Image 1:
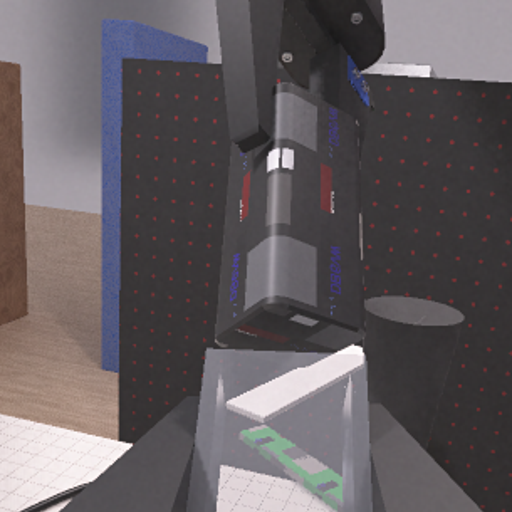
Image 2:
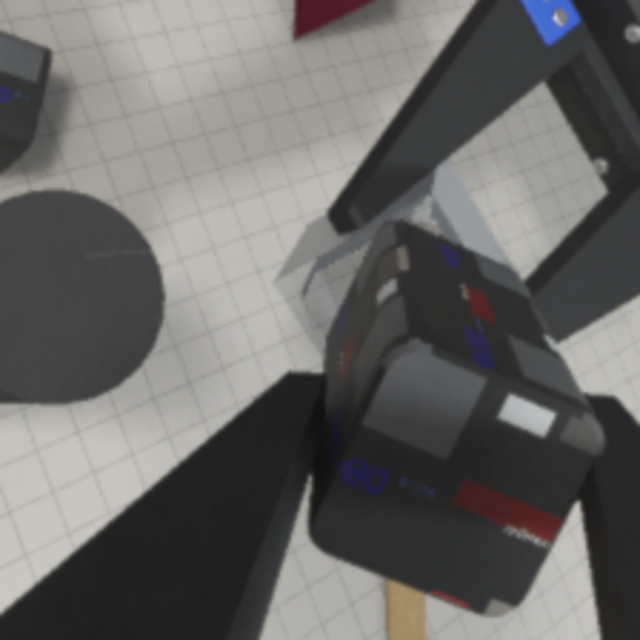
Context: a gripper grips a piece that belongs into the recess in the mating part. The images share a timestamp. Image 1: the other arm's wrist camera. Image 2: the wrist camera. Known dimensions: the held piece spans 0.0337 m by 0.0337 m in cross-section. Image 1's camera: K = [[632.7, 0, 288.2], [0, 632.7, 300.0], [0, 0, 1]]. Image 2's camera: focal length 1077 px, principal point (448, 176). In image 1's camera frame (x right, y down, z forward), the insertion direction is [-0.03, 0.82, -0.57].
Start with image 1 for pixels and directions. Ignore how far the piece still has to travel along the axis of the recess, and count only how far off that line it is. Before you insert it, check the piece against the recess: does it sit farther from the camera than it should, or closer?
Closer
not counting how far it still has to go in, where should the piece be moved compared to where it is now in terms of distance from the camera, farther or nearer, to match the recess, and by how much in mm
farther, 7.4 mm
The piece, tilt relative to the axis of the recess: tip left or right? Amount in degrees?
1° right
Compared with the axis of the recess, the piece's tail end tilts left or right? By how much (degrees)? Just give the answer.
1° left
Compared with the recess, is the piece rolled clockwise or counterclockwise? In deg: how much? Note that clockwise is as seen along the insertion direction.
34° counterclockwise
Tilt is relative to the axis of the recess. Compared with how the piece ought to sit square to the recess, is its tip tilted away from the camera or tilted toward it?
Away from the camera
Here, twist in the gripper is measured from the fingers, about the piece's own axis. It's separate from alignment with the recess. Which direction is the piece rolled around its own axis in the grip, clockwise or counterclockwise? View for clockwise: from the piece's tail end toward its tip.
Clockwise
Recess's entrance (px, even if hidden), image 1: (284, 387)
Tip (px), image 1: (289, 340)
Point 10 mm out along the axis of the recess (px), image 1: (286, 357)
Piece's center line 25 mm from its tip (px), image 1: (290, 264)
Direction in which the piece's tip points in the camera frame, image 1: [-0.02, 0.89, -0.46]
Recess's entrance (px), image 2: (400, 315)
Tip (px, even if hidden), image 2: (424, 314)
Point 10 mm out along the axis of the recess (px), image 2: (396, 331)
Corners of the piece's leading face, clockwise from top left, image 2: (388, 216), (525, 278), (459, 408), (323, 350)
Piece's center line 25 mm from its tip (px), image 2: (432, 354)
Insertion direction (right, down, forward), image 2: [0.03, -0.23, 0.97]
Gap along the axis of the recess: 11.1 mm
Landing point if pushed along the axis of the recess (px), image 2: (427, 296)
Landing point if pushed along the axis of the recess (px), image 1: (287, 375)
